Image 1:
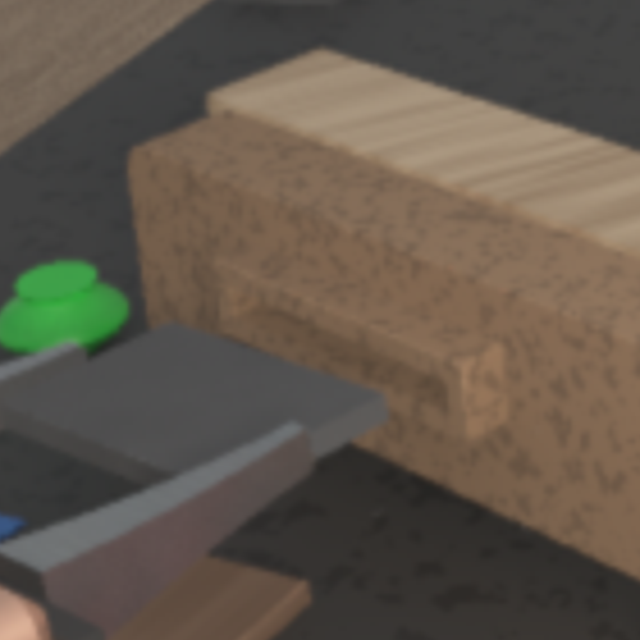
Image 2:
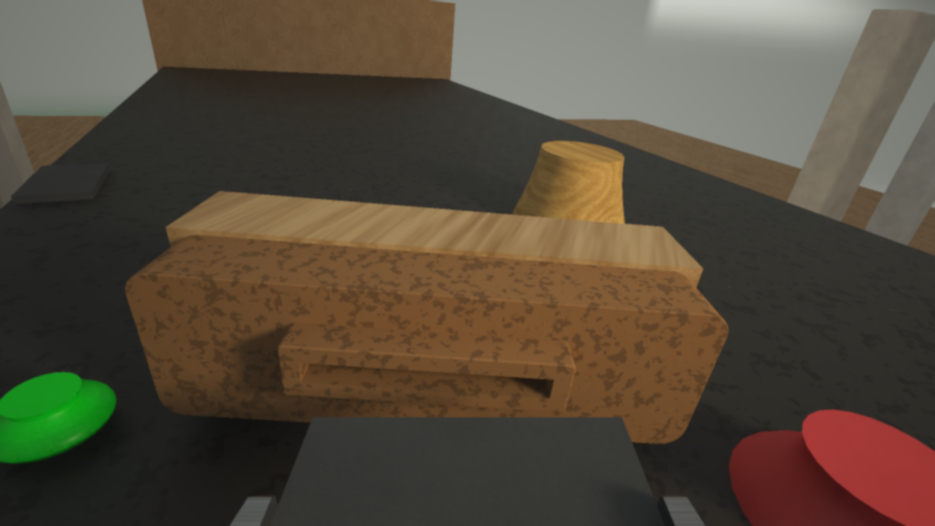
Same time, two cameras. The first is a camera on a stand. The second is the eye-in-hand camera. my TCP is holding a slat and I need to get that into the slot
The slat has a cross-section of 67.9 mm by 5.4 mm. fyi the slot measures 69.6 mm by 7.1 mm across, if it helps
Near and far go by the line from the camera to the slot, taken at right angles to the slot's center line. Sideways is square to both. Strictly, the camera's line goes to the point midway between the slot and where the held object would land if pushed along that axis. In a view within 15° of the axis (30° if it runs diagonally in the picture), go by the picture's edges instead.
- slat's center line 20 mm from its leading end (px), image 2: (467, 511)
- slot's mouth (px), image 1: (334, 347)
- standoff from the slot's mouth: 22 mm
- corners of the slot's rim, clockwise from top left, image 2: (298, 362), (554, 379), (549, 398), (300, 382)
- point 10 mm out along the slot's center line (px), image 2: (424, 408)
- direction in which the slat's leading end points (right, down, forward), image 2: [0.00, -0.47, 0.88]
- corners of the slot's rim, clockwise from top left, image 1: (228, 286), (446, 381), (449, 414), (232, 316)
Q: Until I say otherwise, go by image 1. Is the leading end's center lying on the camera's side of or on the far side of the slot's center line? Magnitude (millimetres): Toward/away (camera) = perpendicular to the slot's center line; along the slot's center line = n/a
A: camera's side, 13 mm
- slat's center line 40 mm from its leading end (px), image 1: (106, 453)
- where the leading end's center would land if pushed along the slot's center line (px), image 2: (467, 358)
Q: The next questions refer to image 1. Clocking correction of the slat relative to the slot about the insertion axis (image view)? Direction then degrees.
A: CW 5 deg
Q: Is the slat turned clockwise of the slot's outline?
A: No.
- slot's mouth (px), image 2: (427, 381)
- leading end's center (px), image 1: (276, 367)
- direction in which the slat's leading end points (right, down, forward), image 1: [0.68, -0.24, 0.70]
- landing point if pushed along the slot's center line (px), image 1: (363, 323)
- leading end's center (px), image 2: (467, 425)
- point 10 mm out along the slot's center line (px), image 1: (296, 367)
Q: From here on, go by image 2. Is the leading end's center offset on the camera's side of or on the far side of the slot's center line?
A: camera's side
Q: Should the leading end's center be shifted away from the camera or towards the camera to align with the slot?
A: away
